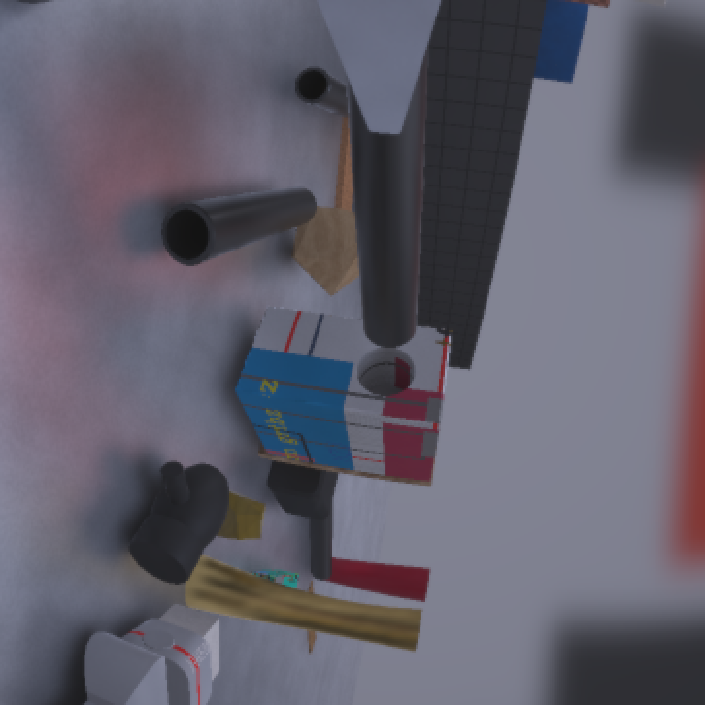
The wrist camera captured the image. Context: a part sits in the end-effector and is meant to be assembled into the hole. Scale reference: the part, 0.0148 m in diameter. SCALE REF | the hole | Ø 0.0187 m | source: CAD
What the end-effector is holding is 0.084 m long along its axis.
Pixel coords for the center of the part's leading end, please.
[389, 325]
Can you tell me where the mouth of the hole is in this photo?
[385, 370]
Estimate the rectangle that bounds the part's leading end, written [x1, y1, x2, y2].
[363, 305, 416, 347]
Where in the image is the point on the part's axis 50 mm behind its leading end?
[387, 180]
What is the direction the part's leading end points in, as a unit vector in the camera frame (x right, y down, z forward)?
[0.00, 0.68, 0.73]
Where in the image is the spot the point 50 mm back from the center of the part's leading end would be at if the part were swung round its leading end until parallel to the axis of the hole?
[388, 180]
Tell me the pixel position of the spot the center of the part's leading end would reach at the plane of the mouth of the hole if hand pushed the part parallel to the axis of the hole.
[390, 374]
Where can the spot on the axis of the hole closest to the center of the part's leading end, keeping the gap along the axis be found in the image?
[384, 322]
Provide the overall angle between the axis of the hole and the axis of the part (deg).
0°
